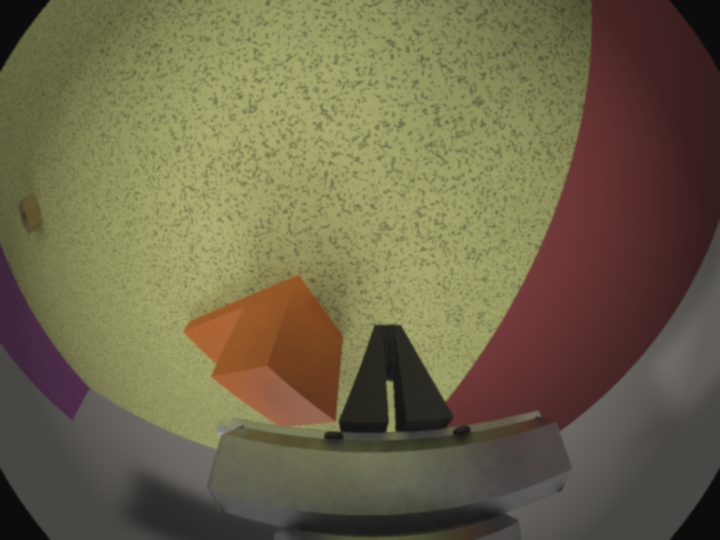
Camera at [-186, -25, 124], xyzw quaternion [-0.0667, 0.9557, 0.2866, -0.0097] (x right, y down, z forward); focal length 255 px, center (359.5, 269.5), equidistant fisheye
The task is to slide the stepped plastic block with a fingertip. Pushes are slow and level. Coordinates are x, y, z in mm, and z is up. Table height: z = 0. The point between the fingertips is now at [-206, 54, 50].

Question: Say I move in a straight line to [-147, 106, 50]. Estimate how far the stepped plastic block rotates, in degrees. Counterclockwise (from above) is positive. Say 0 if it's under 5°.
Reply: 0

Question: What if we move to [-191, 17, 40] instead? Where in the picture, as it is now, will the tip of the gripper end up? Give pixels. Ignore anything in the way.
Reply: [364, 239]

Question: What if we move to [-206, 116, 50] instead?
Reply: [365, 400]

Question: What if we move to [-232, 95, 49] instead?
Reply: [416, 384]

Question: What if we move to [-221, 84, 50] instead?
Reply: [402, 374]
